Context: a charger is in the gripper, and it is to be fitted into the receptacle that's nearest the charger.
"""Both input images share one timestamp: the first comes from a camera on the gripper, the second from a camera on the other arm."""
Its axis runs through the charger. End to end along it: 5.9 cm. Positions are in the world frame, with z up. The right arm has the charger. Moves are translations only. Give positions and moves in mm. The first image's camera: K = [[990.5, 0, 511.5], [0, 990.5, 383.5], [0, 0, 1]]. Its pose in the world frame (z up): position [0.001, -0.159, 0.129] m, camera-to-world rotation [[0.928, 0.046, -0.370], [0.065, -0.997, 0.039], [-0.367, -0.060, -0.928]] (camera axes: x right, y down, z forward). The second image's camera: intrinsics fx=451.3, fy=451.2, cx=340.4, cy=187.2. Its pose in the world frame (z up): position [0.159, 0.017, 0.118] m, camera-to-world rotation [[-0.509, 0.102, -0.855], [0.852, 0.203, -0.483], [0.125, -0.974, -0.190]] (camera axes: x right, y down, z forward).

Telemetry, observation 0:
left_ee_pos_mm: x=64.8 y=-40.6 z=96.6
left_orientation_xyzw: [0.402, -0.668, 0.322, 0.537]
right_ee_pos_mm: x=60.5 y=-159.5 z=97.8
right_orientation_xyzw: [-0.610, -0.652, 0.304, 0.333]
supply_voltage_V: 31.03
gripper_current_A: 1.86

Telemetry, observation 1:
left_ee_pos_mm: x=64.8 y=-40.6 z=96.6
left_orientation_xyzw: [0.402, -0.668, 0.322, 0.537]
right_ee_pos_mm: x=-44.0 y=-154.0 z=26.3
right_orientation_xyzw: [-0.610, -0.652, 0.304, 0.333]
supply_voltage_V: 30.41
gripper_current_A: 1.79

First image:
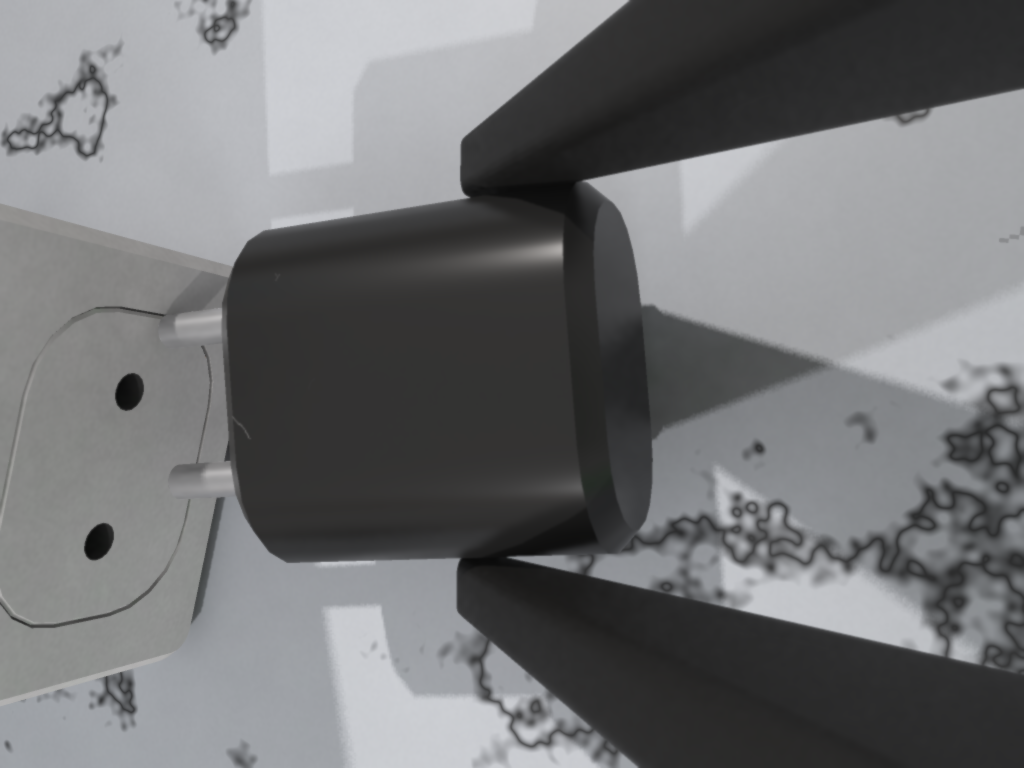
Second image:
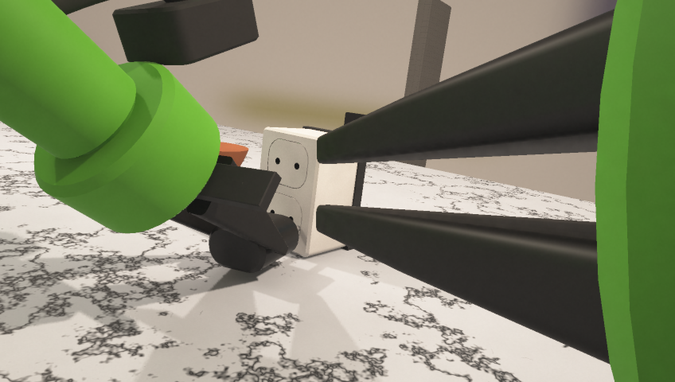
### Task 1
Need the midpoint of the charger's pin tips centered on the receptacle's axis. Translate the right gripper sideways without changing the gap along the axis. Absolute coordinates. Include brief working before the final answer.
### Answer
Now at x=-44.0 y=-154.0 z=26.3
Move by x=-1.3 y=-8.3 z=4.2
x: -44.0 - 1.3 = -45.3
y: -154.0 - 8.3 = -162.3
z: 26.3 + 4.2 = 30.5
Answer: x=-45.3 y=-162.3 z=30.5
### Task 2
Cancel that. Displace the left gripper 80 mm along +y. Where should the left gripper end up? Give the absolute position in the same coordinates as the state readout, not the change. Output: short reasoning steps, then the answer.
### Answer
Now at x=64.8 y=-40.6 z=96.6
Move by x=0.0 y=80.0 z=0.0
x: 64.8 + 0.0 = 64.8
y: -40.6 + 80.0 = 39.4
z: 96.6 + 0.0 = 96.6
Answer: x=64.8 y=39.4 z=96.6
